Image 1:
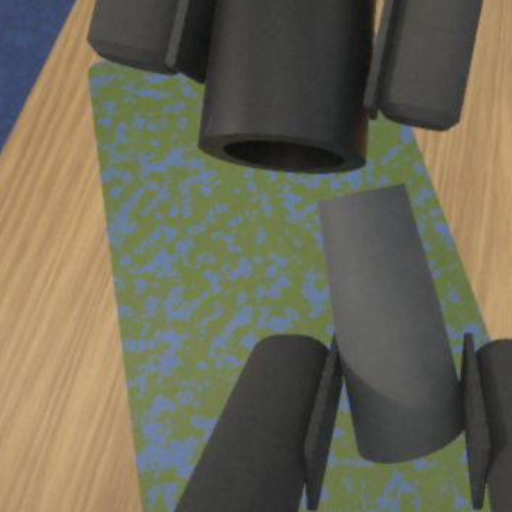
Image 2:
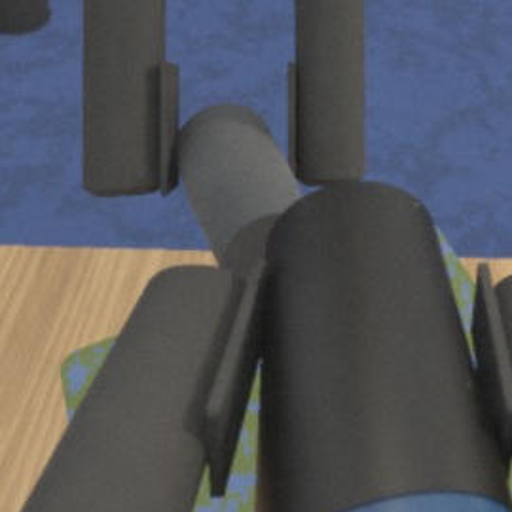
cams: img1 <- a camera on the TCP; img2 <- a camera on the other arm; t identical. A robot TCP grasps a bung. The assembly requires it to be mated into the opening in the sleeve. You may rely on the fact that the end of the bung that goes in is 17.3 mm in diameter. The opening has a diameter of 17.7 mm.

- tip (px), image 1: [361, 192]
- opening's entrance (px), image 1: [286, 156]
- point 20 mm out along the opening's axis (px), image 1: [273, 289]
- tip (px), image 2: [272, 256]
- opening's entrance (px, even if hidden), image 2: [352, 248]
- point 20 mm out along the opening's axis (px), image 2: [342, 164]
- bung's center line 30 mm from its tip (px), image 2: [233, 167]
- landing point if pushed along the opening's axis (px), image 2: [271, 277]
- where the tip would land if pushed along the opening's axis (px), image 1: [363, 167]
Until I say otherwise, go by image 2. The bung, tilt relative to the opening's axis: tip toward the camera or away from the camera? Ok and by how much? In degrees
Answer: toward, 9 degrees
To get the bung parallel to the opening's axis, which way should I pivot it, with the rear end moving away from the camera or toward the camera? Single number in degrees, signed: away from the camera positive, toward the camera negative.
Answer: -9
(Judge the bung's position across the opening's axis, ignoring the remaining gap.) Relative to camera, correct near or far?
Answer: Near
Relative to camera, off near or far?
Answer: Far
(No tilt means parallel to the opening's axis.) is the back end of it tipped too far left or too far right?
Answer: left
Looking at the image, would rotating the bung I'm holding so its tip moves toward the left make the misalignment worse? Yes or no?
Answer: No
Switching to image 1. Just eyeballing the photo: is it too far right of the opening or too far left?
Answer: It's too far right.
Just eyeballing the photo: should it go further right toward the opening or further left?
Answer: It should go further left.
